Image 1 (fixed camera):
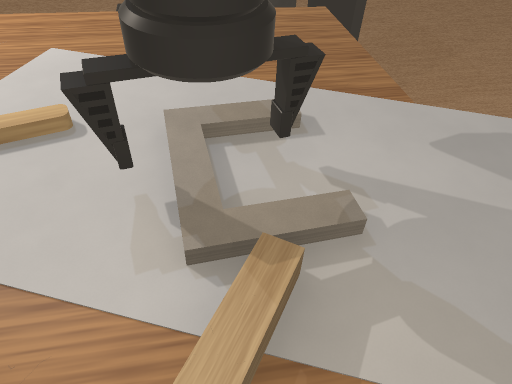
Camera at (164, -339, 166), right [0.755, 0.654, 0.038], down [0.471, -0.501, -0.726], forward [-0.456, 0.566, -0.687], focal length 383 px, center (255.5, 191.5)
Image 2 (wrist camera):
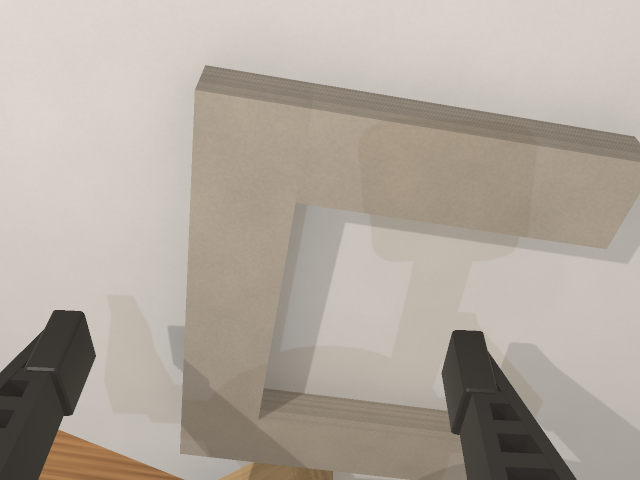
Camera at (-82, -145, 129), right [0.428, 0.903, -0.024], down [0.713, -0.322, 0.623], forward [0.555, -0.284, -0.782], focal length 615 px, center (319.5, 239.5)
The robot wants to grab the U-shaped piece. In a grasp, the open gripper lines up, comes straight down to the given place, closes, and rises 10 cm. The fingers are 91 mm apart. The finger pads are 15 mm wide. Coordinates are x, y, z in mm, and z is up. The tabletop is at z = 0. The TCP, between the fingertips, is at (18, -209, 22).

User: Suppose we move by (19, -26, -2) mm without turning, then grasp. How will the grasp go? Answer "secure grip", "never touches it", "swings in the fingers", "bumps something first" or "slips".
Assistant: never touches it

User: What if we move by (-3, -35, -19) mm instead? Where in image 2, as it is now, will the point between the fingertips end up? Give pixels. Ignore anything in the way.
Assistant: (164, 320)
